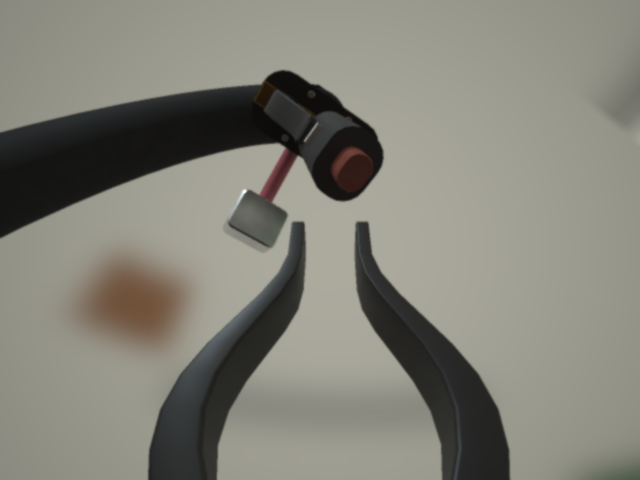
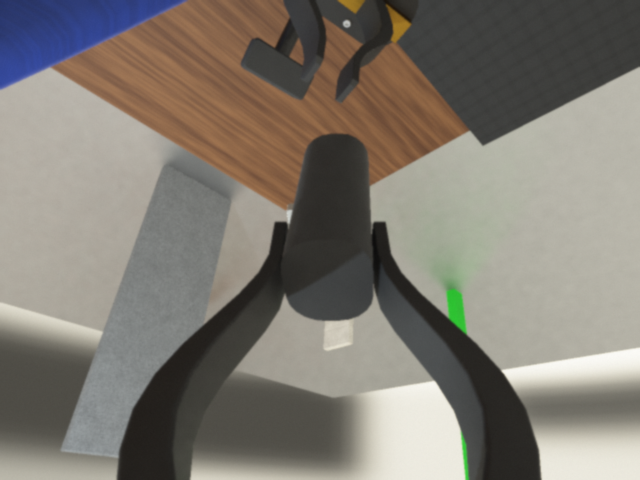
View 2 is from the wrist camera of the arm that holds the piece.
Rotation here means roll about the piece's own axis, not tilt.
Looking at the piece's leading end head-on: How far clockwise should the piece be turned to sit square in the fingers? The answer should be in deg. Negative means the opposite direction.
-4.2
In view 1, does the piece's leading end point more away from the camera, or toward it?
toward
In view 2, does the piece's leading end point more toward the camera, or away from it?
away
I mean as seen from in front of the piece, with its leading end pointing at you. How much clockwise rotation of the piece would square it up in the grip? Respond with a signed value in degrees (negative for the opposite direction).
-4.2
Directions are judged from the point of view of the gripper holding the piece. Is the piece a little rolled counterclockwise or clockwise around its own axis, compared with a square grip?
counterclockwise
